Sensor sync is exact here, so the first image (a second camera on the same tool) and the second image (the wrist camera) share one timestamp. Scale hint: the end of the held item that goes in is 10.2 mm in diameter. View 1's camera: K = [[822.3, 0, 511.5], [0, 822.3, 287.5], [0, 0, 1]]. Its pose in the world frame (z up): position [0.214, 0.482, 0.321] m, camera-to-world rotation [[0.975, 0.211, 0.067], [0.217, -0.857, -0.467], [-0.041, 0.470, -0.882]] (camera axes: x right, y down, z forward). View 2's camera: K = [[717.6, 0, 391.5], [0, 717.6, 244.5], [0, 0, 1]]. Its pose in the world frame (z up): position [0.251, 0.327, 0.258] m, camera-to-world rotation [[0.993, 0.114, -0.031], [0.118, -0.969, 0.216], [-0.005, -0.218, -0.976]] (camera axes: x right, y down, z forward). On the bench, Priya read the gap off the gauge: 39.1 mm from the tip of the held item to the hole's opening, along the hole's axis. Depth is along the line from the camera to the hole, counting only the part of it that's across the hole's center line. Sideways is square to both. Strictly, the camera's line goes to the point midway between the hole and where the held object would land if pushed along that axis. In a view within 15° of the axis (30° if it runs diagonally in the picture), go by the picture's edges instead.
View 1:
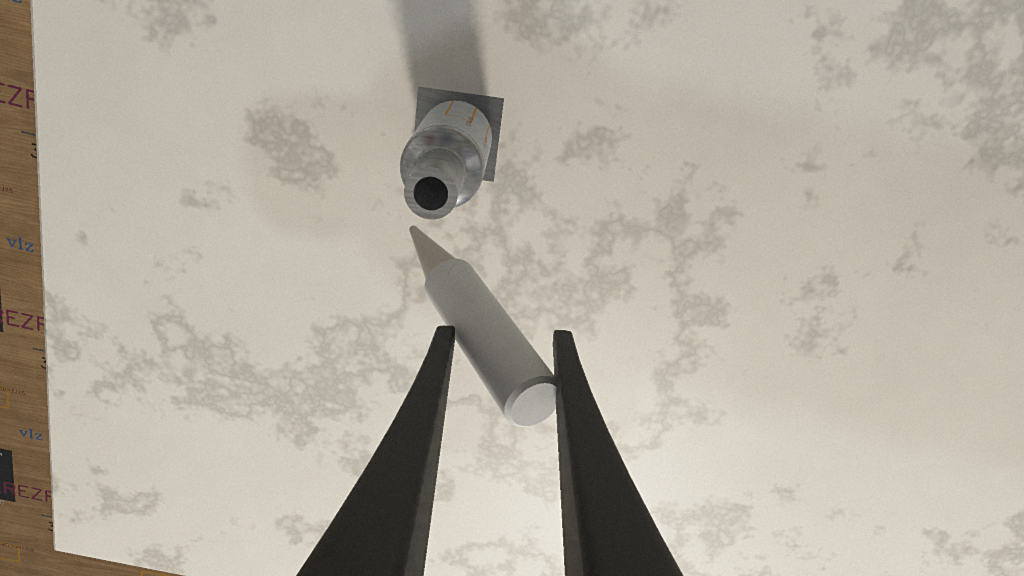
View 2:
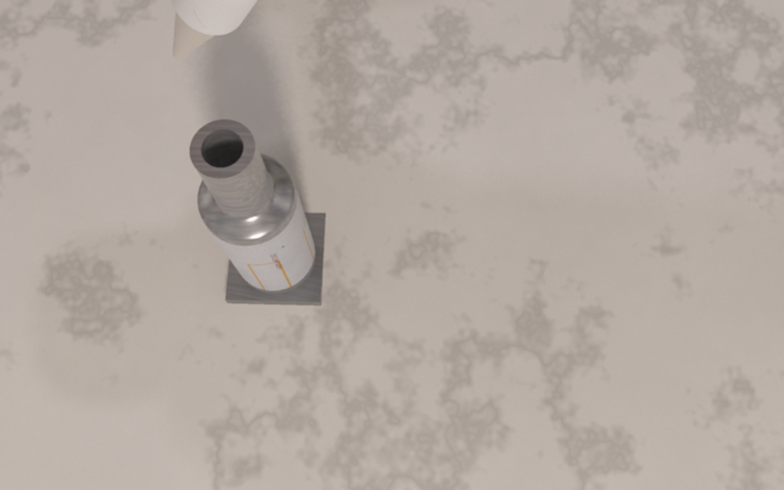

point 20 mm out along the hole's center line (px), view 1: (422, 212)
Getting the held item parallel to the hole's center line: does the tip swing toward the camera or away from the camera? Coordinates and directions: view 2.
toward
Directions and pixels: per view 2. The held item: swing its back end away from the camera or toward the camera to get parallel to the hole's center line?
away
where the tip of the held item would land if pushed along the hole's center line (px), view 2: (222, 143)
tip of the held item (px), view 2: (177, 54)
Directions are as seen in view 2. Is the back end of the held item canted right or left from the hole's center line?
right
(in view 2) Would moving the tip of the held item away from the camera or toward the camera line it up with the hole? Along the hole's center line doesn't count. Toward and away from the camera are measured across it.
toward
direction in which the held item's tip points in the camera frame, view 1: [-0.42, -0.53, 0.74]
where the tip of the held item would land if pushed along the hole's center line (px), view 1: (430, 189)
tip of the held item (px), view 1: (412, 228)
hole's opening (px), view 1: (430, 193)
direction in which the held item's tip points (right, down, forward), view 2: [-0.46, 0.12, 0.88]
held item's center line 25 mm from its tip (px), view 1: (448, 279)
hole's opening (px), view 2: (222, 148)
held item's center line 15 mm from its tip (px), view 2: (194, 24)
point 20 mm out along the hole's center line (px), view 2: (202, 108)
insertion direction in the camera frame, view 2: [0.00, 0.32, 0.95]
